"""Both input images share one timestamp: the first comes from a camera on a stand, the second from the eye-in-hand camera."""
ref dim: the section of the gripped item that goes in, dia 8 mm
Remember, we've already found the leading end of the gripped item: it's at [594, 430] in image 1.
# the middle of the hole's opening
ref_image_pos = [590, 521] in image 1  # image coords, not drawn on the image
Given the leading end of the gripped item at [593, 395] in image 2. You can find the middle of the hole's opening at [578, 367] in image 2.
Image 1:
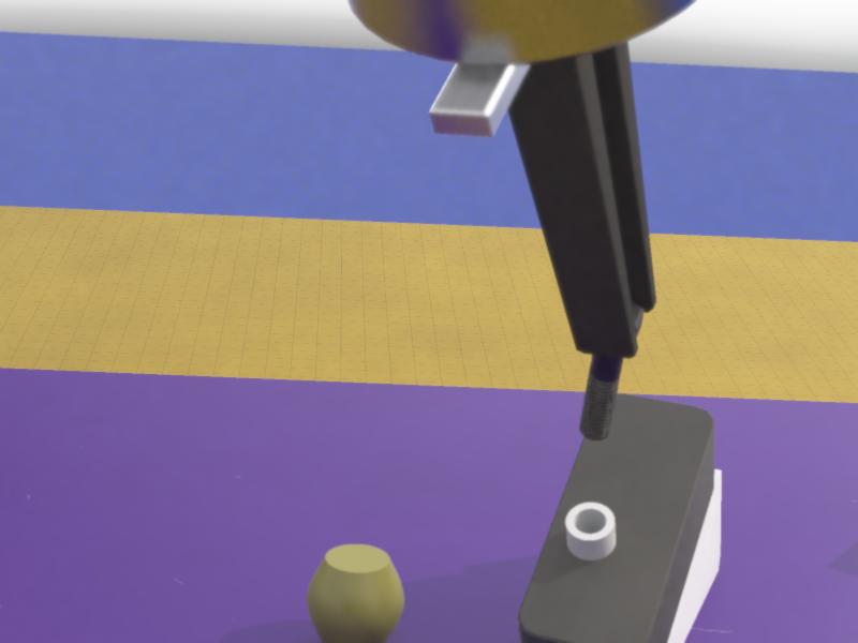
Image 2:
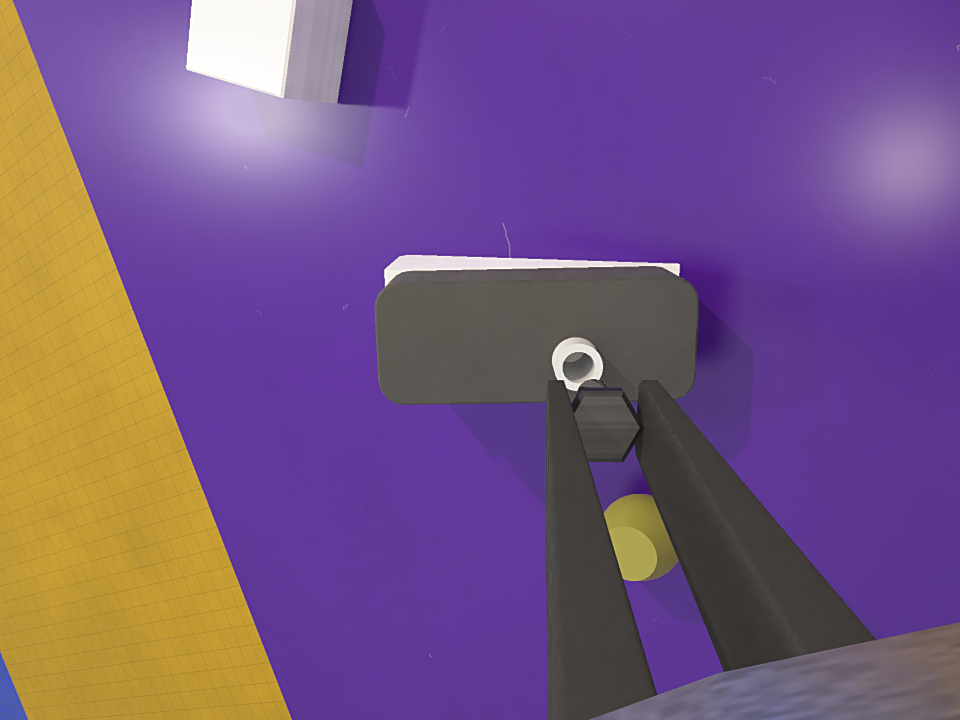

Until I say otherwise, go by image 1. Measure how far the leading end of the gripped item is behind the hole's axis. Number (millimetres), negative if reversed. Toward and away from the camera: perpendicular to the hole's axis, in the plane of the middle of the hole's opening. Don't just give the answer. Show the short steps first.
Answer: Image 1: tip at [594, 430], hole at [590, 521]
Image 2: tip at [593, 395], hole at [578, 367]
Let g be the gap along the axis, d the offset away from image 1's camera, and s the offset to the right in image 1
s ≈ 2.6 mm
In image 1 it looks 22.9 mm out along the axis: 0.64 g + 0.77 d = 22.9
In image 2 it looks 0.5 mm across the axis (right is positive): -1.0 d + 0.09 s = 0.5
Solving: g = 36.1 mm, d = -0.3 mm
So: -0.3

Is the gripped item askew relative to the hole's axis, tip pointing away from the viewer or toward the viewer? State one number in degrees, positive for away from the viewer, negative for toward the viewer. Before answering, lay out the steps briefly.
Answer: If it were straight, the gripped item would be seen about 42° from end-on
It's seen about 45° from end-on
Its tail end leans 45 - 42 = 3° away from the viewer, so its tip points toward the viewer
So: -3

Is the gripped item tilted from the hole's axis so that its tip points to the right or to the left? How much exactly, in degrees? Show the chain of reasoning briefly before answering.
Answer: Tip at [594, 430]
20 mm back along its center line: [604, 374]
If it were straight, that would be at [591, 375]
The difference has a component of 13.5 px to the right
At about 4.06 px/mm, that's 13.5 / 4.06 = 3.3 mm
Its tail end leans asin(3.3 / 20) = 9° that way, so its tip points to the left
So: 9° left
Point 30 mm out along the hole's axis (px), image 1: [585, 446]
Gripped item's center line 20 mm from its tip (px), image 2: [597, 409]
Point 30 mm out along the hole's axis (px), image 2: [592, 398]
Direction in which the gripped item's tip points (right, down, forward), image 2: [0.11, -0.09, 0.99]
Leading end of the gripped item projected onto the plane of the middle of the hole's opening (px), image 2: [576, 358]
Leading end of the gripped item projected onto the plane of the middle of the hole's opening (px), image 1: [599, 521]

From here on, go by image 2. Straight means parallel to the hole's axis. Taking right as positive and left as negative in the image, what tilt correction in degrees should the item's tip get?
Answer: -5°

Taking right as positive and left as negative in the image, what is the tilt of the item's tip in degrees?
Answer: 5°

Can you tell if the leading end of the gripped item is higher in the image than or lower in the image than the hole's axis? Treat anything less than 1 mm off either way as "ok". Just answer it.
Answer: Higher

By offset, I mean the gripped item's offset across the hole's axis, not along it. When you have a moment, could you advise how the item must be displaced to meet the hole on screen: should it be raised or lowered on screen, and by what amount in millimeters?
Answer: Lowered, 2.5 mm
